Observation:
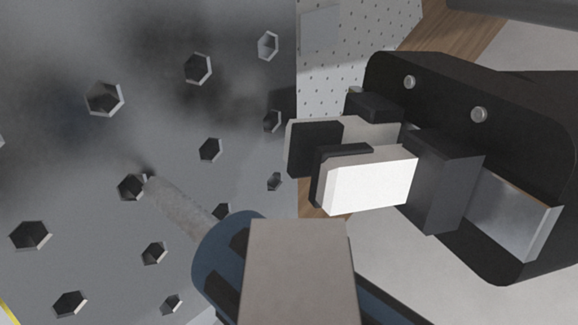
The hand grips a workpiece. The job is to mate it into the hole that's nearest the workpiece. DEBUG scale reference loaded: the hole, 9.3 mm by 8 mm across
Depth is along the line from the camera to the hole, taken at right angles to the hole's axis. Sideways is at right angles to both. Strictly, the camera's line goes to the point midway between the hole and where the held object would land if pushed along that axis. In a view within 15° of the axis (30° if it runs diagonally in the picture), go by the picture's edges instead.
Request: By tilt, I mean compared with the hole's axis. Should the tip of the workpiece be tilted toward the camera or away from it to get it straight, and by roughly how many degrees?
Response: Toward the camera, 2°

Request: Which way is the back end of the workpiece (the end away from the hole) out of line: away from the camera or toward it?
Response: Toward it

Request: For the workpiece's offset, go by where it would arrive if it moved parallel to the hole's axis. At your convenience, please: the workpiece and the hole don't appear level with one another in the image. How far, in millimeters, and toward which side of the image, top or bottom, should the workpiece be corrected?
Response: Toward the bottom, 4.3 mm

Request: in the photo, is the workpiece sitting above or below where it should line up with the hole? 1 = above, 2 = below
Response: 1

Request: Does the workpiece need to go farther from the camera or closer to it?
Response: Closer to the camera, by 3.2 mm.
